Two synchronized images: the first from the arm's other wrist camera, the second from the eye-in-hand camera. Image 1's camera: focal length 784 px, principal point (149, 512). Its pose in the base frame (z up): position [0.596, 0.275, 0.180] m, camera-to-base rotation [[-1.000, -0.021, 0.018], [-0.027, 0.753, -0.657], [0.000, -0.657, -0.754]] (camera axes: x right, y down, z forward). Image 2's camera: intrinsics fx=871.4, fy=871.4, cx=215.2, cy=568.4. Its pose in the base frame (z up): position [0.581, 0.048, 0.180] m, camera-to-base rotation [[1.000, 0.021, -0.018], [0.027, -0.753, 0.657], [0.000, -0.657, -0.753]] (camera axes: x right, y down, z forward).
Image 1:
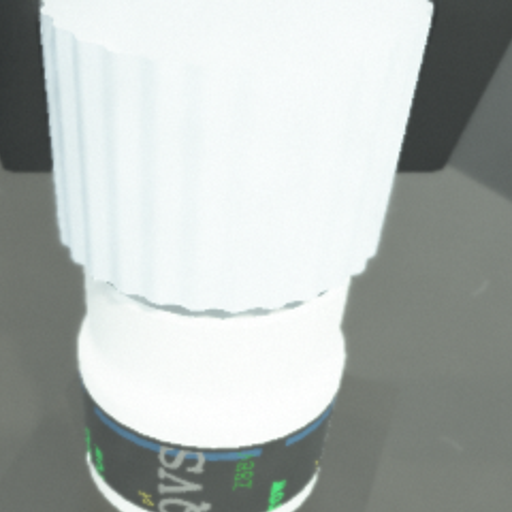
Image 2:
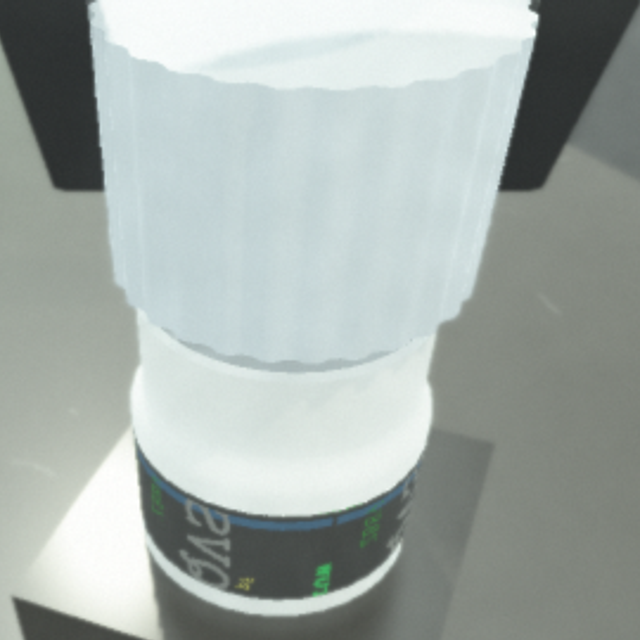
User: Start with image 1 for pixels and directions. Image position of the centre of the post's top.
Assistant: (217, 242)
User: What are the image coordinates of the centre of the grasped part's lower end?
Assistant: (217, 219)
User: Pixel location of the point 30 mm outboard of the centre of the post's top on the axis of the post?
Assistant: (232, 33)
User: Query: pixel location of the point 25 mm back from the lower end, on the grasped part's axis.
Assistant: (230, 41)
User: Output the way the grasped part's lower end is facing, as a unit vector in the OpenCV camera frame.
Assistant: [0.00, 0.66, 0.75]
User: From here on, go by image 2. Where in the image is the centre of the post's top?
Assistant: (288, 284)
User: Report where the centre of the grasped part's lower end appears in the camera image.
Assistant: (292, 256)
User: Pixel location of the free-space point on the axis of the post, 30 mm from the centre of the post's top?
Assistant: (304, 48)
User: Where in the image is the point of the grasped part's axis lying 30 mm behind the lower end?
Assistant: (310, 7)
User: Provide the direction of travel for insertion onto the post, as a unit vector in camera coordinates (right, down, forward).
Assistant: [0.00, 0.66, 0.75]
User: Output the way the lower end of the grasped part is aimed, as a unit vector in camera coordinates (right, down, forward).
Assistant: [0.00, 0.66, 0.75]
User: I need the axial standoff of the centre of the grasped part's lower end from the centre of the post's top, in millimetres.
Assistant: 4.1 mm
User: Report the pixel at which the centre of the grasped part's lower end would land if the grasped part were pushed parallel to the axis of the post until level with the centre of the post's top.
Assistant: (290, 283)
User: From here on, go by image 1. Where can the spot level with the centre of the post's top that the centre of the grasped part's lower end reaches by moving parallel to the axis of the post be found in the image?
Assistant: (215, 243)
